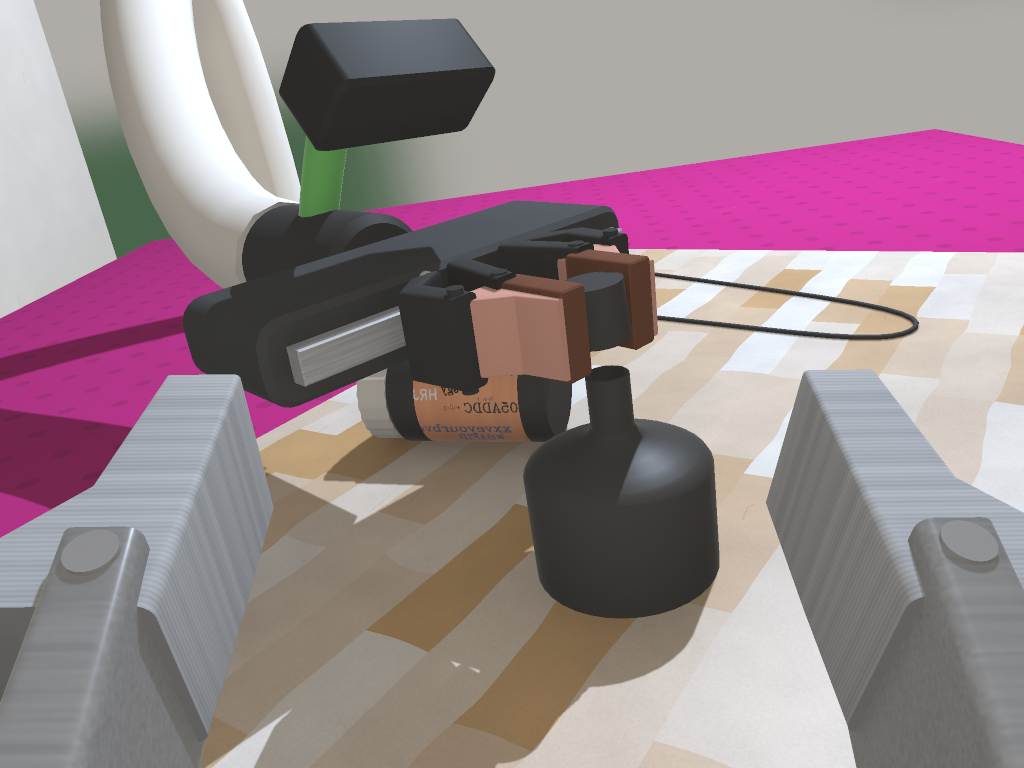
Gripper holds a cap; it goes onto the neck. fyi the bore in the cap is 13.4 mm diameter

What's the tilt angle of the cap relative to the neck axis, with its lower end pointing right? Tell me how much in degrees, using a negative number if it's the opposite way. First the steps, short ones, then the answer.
Lower end at [599, 339]
10 mm back along its center line: [593, 303]
If it were straight, that would be at [595, 303]
The difference has a component of 2.2 px left
At about 3.93 px/mm, that's 2.2 / 3.93 = 0.6 mm
Its top leans asin(0.6 / 10) = 3° that way, so its lower end points right
So: 3

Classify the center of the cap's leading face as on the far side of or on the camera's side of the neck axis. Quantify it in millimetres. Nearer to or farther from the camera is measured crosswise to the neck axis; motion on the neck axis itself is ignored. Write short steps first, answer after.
Lower end at [599, 339], neck at [607, 373]
Gap along the axis ≈ 8.6 mm
Pushed straight on, it lands at [603, 370]
Its miss has a component of 3.5 px away from the camera
Scale that way ≈ 1.39 px/mm
Offset = 3.5 / 1.39 = 2.5 mm
So: 2.5 mm to the far side
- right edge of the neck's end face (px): [629, 370]
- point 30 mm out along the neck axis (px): [595, 261]
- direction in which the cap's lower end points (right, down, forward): [0.20, 0.91, 0.37]
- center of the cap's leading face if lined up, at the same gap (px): [603, 342]
